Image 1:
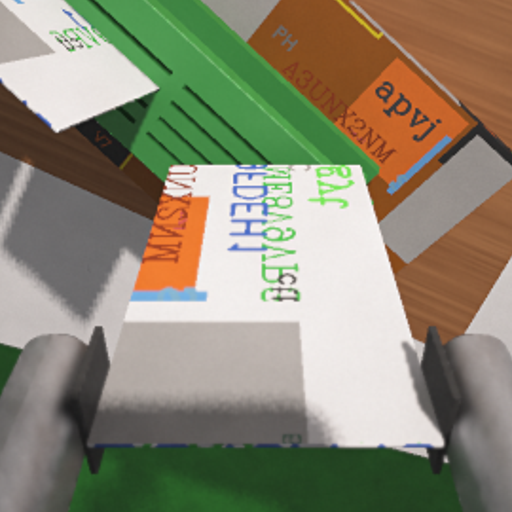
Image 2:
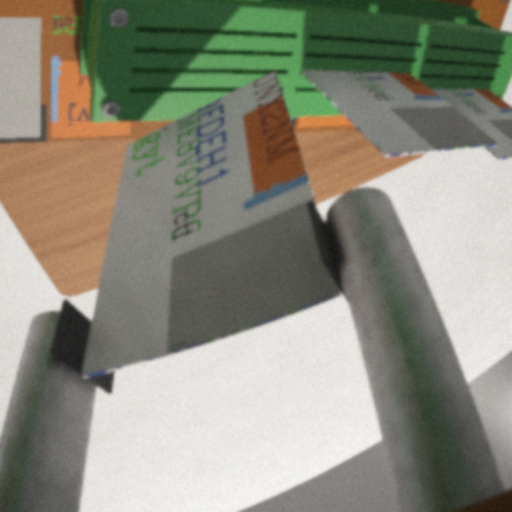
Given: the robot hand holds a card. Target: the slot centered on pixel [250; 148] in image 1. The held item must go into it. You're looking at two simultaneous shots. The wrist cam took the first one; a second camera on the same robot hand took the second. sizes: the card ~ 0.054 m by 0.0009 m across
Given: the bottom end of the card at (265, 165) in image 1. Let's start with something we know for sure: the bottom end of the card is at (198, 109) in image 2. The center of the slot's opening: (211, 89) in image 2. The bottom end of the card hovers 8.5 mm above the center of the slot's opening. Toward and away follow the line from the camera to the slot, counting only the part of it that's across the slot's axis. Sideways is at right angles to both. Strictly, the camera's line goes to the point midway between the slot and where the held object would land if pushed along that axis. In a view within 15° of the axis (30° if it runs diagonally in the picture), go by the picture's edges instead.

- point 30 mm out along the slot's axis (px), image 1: (218, 180)
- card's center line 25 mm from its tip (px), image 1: (265, 215)
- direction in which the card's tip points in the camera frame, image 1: [0.00, -0.50, 0.86]
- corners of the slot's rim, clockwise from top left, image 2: (131, 87), (282, 87), (281, 91), (130, 92)
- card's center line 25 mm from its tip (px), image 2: (198, 154)
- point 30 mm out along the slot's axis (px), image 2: (245, 139)
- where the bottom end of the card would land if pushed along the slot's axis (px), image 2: (191, 96)
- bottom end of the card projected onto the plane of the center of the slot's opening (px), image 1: (272, 157)
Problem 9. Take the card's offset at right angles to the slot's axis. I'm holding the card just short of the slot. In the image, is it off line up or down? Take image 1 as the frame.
down
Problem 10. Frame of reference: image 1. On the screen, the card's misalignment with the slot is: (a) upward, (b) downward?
(b) downward
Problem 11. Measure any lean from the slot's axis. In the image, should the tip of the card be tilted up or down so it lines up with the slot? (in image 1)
down
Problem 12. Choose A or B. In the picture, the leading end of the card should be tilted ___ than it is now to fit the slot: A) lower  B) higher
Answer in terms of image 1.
A
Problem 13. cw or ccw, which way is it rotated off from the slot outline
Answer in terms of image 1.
ccw
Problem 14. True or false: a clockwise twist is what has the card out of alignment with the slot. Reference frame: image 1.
False
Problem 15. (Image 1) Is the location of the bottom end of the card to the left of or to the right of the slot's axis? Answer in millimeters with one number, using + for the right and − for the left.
6.7
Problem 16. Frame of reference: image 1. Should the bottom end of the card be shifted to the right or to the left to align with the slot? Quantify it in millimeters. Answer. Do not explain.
6.7 mm left
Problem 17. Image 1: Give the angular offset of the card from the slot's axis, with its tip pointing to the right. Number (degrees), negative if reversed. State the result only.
-14
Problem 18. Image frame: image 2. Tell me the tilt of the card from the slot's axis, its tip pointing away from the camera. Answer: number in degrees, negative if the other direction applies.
11
